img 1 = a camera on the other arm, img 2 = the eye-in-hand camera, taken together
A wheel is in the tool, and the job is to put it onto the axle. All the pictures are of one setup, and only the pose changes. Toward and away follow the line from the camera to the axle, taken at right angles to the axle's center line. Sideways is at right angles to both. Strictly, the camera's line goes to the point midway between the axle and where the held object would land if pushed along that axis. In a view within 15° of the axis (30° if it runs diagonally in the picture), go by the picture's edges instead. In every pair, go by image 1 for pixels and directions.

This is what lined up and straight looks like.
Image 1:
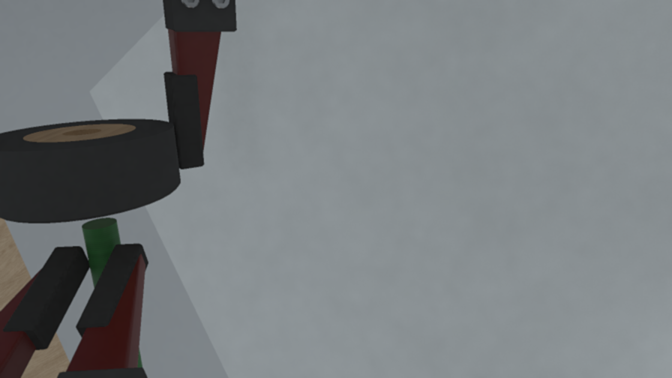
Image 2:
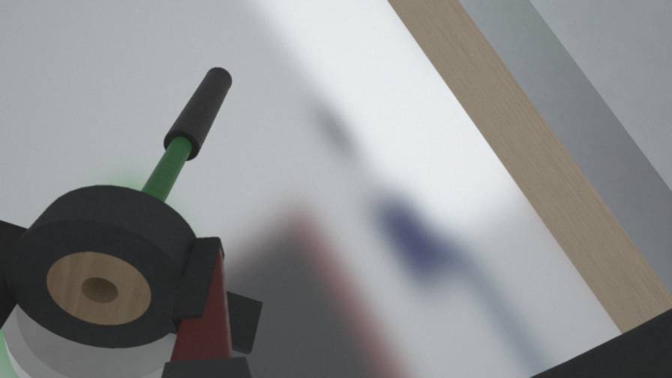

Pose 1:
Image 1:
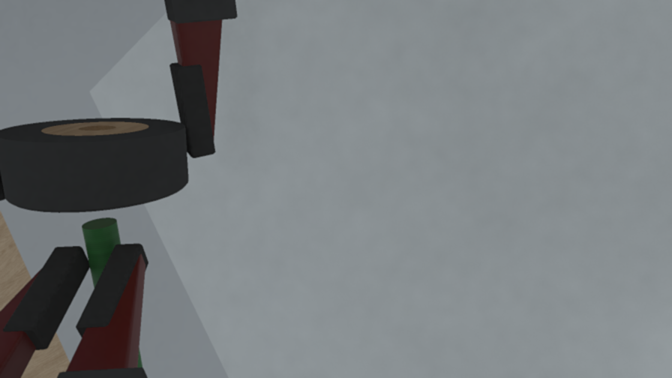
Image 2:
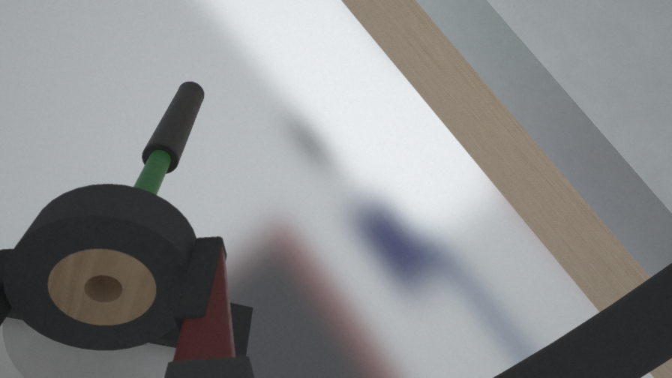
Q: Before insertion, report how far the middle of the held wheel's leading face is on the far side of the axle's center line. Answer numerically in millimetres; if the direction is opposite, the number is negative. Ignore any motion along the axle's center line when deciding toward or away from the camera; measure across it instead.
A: 3.6
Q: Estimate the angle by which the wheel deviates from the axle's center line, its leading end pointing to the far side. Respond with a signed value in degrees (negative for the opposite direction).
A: 0

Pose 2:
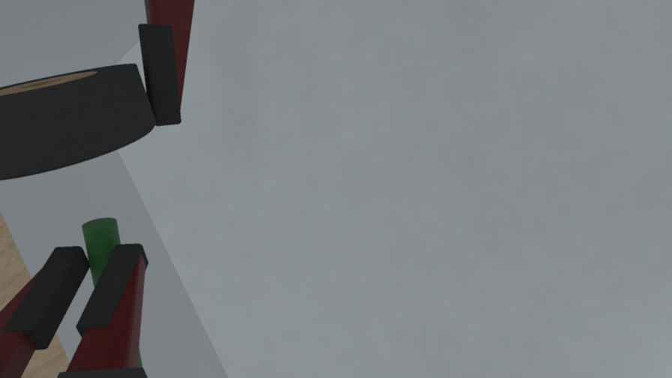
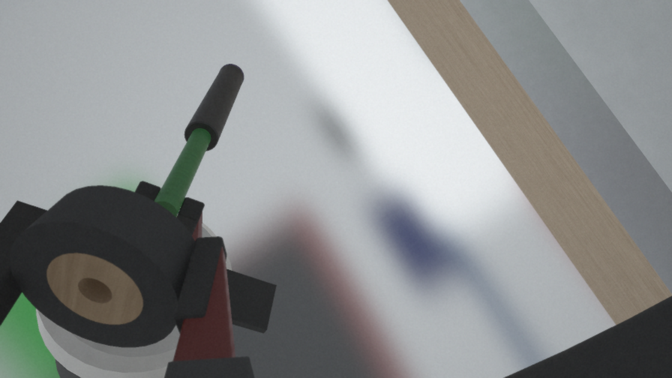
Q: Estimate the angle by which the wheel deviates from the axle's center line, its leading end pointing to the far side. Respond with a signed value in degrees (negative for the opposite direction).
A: 1

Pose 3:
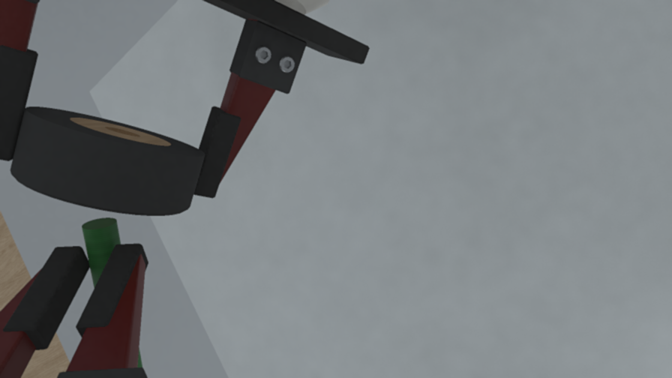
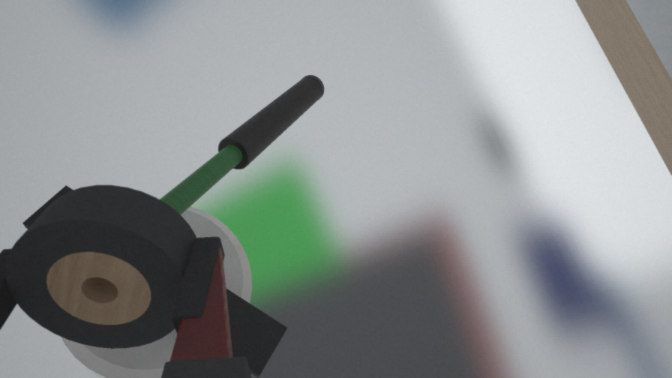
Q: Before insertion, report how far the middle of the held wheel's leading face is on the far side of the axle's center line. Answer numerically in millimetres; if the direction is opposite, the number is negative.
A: 2.5
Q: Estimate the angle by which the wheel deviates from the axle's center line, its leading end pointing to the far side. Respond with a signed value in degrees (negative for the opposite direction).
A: 0
